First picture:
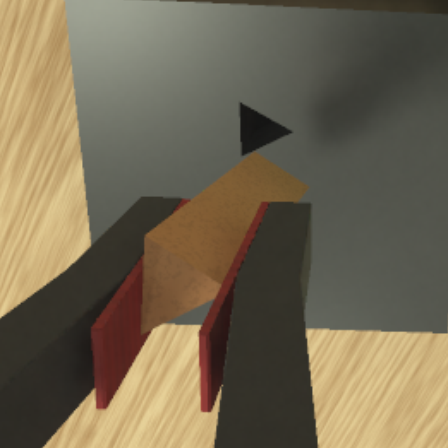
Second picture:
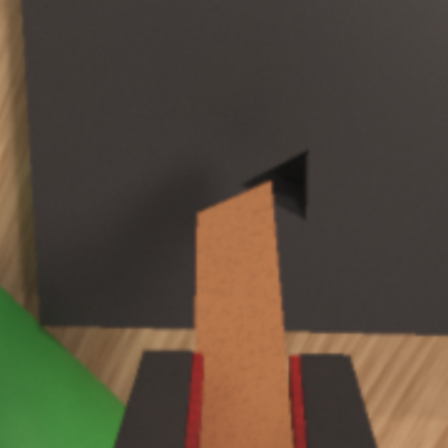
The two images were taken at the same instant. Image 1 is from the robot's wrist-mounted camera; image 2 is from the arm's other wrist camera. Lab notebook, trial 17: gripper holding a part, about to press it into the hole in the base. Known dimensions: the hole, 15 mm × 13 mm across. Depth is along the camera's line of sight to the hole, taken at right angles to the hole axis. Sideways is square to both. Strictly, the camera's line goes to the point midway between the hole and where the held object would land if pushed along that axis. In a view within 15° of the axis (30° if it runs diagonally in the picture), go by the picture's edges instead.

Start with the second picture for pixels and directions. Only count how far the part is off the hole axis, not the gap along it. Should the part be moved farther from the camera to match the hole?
Yes
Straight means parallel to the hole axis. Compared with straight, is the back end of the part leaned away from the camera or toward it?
Away from the camera
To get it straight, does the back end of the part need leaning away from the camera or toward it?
Toward the camera
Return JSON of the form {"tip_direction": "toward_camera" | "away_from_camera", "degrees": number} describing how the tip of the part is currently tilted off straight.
{"tip_direction": "toward_camera", "degrees": 16}
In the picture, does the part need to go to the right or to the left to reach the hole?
It needs to go to the right.
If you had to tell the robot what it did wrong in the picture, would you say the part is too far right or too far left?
I'd say it's too far left.
